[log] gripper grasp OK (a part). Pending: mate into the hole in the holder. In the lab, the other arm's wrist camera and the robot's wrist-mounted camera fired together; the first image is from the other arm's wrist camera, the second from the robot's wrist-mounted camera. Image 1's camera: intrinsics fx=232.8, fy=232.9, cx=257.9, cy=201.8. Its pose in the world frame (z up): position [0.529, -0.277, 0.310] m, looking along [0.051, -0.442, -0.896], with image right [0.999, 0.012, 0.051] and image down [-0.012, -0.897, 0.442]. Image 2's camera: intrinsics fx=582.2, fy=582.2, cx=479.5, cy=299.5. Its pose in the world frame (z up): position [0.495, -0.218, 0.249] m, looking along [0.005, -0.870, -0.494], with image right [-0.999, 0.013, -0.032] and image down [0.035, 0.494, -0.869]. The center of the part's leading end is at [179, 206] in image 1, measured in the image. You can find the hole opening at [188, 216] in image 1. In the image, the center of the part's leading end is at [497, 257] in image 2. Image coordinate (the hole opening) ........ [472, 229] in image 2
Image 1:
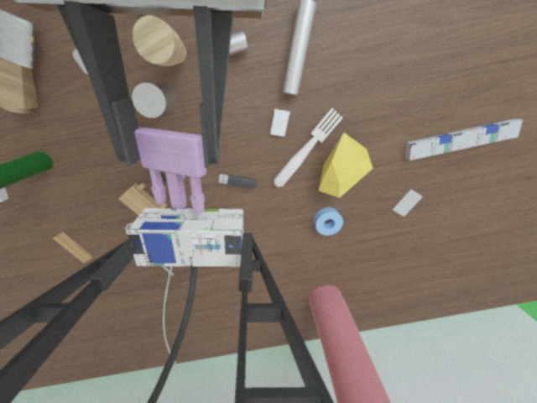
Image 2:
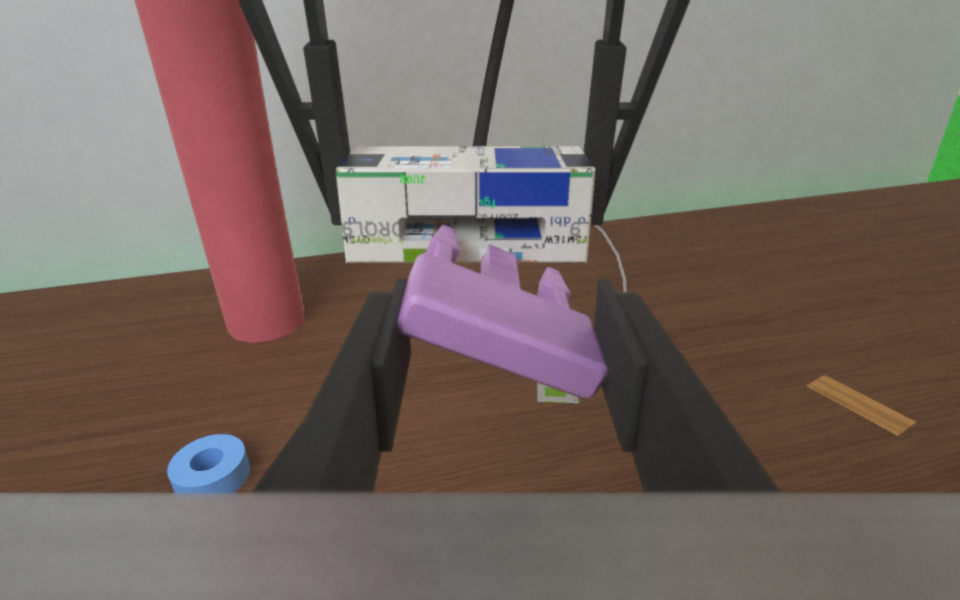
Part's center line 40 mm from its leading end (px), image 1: [167, 134]
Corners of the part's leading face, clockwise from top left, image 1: [156, 203], [161, 199], [204, 210], [199, 214]
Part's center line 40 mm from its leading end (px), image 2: [504, 350]
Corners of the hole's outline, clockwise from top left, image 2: [397, 217], [546, 217], [544, 241], [399, 241]
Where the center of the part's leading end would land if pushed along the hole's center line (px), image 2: [497, 253]
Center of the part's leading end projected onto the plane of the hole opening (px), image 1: [180, 210]

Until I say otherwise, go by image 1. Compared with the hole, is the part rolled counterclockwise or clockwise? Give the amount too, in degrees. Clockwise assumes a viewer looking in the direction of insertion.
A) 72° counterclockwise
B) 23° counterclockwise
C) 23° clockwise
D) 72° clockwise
C

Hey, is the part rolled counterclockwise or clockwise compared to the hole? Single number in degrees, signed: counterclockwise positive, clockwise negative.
-23

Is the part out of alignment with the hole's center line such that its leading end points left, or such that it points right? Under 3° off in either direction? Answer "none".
none

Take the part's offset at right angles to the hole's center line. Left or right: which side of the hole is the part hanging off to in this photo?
left

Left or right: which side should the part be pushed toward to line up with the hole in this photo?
right

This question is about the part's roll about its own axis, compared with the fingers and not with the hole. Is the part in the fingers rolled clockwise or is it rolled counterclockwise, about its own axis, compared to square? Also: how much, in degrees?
Clockwise, 23°

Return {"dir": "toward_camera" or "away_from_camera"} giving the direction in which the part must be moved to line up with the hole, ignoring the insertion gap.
{"dir": "toward_camera"}

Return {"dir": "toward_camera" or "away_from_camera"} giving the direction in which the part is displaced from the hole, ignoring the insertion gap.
{"dir": "away_from_camera"}
